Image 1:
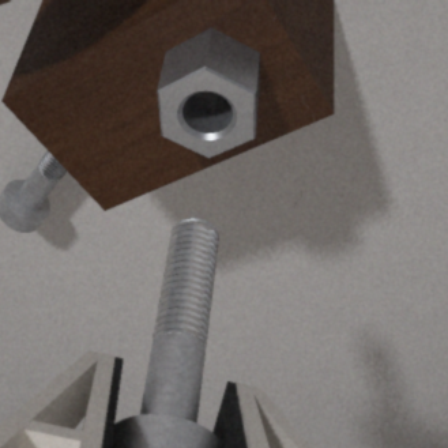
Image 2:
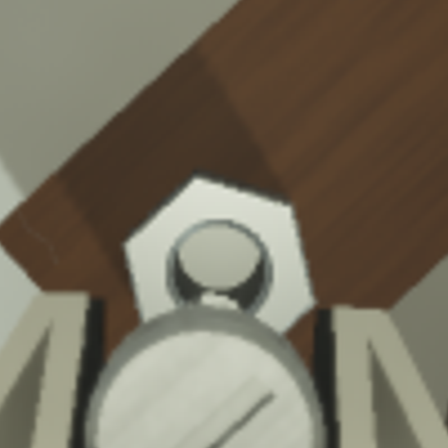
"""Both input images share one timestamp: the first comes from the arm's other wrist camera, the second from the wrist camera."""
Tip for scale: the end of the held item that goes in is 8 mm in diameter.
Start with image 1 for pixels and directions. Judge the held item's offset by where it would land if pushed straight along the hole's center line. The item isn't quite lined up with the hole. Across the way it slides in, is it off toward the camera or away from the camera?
toward
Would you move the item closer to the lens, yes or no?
No
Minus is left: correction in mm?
-1 mm
